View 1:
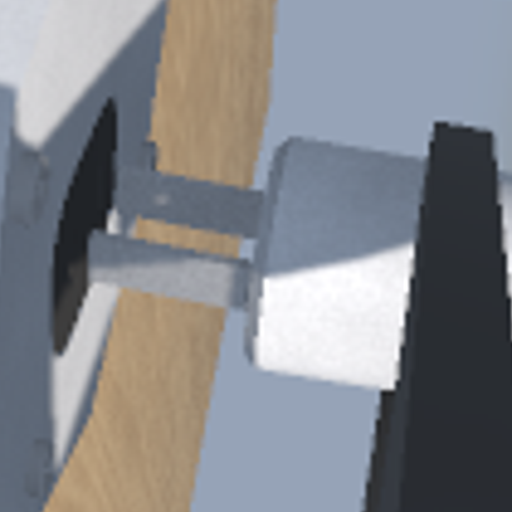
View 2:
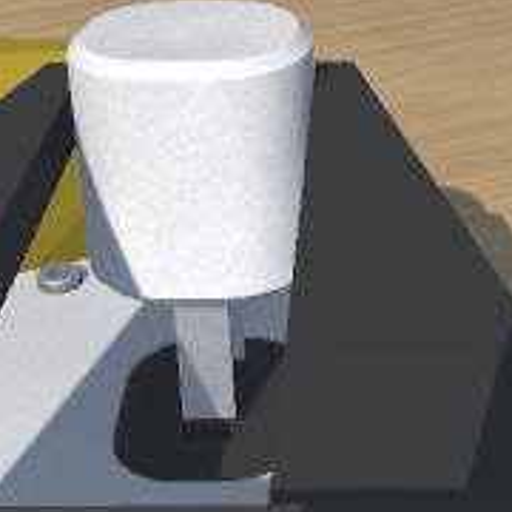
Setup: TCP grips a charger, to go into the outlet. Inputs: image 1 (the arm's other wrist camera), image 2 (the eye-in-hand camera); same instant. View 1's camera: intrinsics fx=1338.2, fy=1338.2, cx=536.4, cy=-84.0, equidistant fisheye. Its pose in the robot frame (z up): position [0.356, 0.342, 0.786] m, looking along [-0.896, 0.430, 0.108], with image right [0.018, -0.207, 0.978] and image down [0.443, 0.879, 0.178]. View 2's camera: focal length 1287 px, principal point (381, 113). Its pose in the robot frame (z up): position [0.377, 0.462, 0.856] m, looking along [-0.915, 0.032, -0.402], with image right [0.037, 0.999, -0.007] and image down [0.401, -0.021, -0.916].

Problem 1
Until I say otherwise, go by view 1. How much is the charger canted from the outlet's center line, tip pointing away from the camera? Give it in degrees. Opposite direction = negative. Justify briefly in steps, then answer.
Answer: If it were straight, the charger would be seen about 80° from end-on
It's seen about 80° from end-on
Its back end leans 80 - 80 = 0°
Answer: 0
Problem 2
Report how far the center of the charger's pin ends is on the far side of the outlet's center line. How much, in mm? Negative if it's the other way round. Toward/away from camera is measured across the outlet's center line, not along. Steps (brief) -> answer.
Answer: View 1: tip at (102, 220), outlet at (86, 224)
View 2: tip at (215, 386), outlet at (215, 402)
Let g be the gap along the axis, d the offset away from view 1's camera, and s the offset downward in view 1
s ≈ -0.9 mm
In view 1 it looks 1.7 mm out along the axis: 0.98 g + 0.18 d = 1.7
In view 2 it looks 0.1 mm across the axis (right is positive): 0.75 d + 0.66 s = 0.1
Solving: g = 1.6 mm, d = 0.9 mm
Answer: 0.9
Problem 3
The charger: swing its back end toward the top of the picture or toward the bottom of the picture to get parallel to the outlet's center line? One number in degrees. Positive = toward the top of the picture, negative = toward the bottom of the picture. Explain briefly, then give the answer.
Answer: Tip at (102, 220)
30 mm back along its center line: (358, 268)
If it were straight, that would be at (358, 268)
The difference has a component of 0.0 px toward the top of the picture
At about 8.66 px/mm, that's 0.0 / 8.66 = 0.0 mm
Its back end leans asin(0.0 / 30) = 0° that way
Answer: 0
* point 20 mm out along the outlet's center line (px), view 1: (256, 257)
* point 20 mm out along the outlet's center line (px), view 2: (206, 265)
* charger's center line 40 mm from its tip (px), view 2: (195, 97)
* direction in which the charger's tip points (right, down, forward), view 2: [0.01, 0.92, 0.40]
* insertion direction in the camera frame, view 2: [0.01, 0.92, 0.40]
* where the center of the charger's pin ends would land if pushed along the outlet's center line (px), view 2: (216, 396)
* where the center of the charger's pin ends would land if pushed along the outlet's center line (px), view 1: (88, 217)
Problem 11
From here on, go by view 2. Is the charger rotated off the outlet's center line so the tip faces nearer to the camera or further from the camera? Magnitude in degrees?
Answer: 0°
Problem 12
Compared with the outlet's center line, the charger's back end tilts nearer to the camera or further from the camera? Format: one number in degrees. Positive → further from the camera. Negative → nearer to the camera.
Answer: 0
